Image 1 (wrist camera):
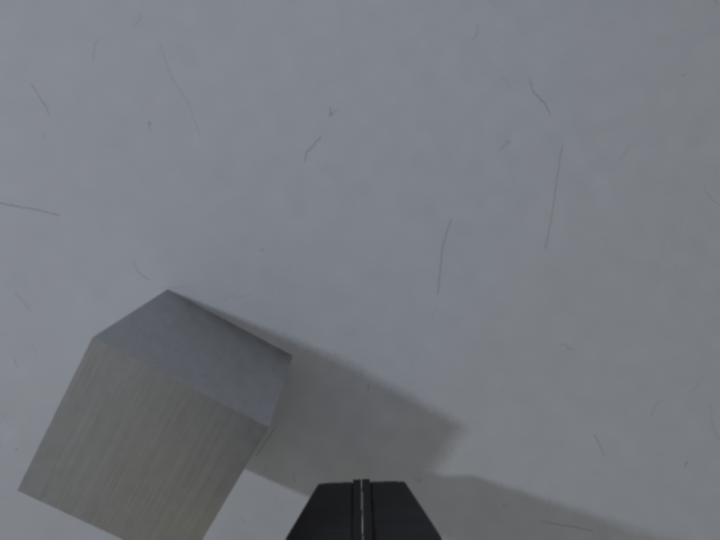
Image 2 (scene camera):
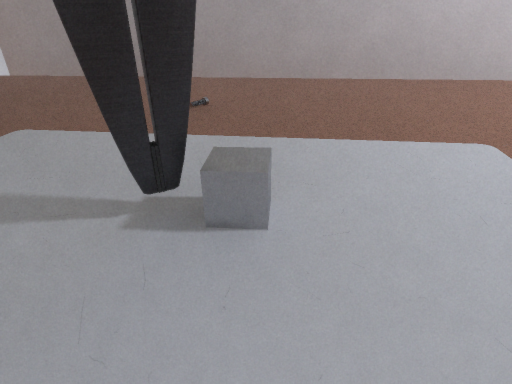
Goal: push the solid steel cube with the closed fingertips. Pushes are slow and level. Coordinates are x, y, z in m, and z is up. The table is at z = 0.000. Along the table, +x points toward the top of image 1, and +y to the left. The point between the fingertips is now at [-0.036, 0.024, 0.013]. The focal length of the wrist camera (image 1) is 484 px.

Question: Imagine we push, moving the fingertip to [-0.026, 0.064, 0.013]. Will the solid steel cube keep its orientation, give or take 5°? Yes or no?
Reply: No

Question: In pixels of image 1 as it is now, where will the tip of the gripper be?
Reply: [181, 460]
